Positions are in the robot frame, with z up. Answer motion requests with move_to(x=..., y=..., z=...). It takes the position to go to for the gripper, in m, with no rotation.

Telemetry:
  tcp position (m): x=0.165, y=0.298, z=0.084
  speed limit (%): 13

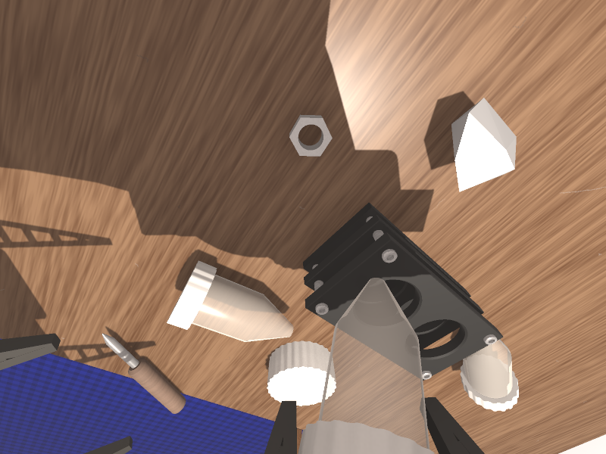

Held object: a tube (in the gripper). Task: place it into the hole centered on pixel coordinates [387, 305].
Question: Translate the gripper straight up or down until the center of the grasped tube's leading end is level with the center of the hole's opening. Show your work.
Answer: Now at x=0.165, y=0.298, z=0.084
Move by x=0.000, y=0.000, z=-0.007
x: 0.165 + 0.000 = 0.165
y: 0.298 + 0.000 = 0.298
z: 0.084 - 0.007 = 0.077
Final answer: move_to(x=0.165, y=0.298, z=0.077)
